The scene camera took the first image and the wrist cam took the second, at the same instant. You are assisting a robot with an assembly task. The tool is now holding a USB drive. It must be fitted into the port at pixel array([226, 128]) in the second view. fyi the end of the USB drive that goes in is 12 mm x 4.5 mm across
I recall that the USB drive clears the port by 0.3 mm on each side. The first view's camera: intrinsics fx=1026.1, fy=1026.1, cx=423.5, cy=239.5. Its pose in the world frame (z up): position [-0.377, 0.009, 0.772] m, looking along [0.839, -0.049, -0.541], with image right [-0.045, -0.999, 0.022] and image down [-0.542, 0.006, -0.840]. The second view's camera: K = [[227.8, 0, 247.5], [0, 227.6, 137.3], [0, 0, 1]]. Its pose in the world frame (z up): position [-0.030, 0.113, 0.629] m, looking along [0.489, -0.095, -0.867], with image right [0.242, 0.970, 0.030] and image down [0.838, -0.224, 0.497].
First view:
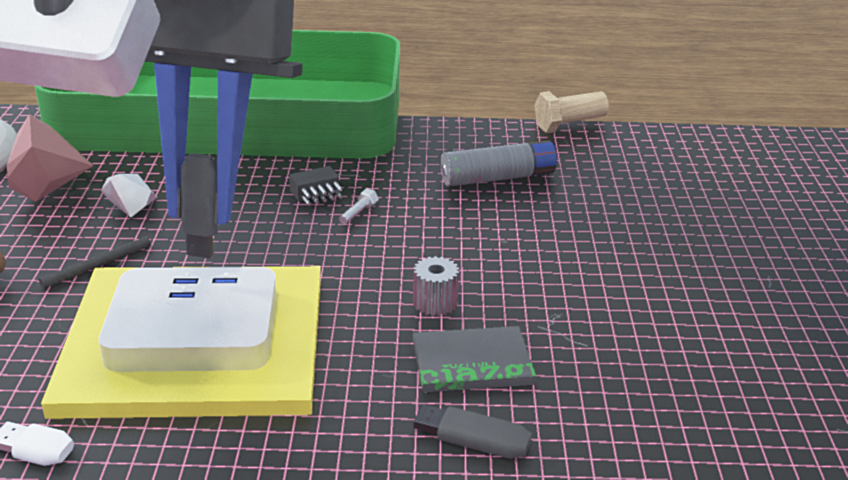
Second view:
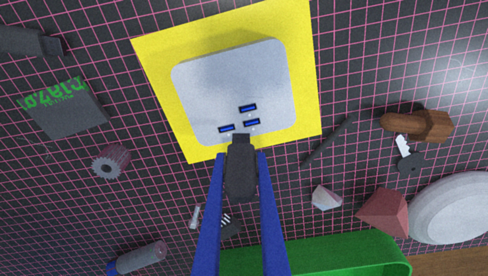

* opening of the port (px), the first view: (224, 280)
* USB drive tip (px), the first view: (199, 255)
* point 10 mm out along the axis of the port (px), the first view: (223, 263)
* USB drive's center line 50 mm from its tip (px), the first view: (199, 157)
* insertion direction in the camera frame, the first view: [-0.02, 0.84, 0.54]
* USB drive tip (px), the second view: (241, 135)
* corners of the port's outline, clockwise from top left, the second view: (217, 127), (233, 123), (235, 129), (219, 133)
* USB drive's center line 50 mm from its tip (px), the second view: (240, 199)
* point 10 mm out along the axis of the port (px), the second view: (225, 135)
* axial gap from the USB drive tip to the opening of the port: 14.6 mm
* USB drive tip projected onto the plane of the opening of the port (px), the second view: (241, 125)
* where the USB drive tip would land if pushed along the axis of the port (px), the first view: (202, 280)
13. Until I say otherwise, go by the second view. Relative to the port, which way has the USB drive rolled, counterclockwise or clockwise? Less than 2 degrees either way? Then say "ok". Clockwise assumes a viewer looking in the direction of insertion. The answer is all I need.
clockwise
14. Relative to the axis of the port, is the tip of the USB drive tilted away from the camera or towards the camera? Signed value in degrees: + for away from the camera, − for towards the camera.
-12
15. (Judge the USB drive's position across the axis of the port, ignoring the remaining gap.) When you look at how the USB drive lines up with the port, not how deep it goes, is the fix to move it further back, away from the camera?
Yes
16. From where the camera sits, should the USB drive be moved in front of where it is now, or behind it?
behind
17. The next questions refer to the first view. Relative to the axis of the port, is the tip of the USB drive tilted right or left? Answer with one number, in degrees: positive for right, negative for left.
-6
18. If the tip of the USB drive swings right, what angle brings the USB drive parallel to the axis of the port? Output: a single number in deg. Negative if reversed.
6
